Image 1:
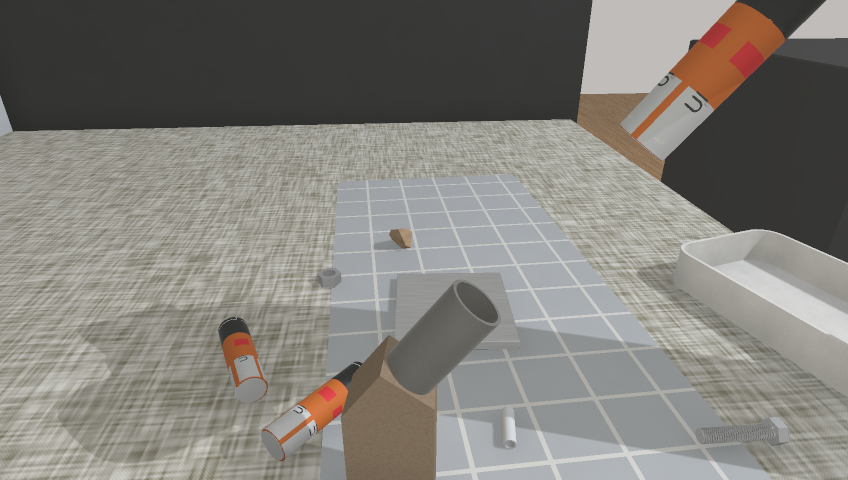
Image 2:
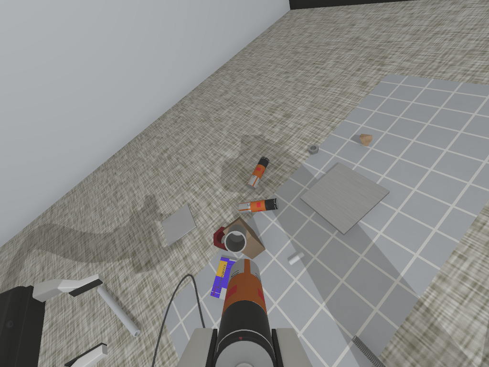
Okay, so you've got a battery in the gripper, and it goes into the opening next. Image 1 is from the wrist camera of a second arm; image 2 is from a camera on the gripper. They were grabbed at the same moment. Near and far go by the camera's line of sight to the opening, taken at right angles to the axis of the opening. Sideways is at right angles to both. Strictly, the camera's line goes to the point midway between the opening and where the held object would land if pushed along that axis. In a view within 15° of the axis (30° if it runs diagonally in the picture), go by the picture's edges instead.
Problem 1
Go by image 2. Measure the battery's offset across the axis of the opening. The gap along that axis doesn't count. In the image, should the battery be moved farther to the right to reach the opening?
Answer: No
